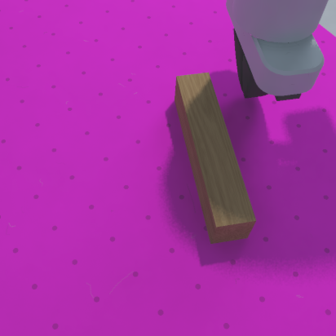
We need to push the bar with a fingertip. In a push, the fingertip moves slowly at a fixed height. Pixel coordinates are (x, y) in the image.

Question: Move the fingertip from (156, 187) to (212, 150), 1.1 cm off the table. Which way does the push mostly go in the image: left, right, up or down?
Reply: right

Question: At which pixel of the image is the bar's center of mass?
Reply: (209, 152)

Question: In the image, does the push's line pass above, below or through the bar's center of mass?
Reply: Through it

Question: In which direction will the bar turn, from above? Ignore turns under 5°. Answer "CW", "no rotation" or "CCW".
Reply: no rotation
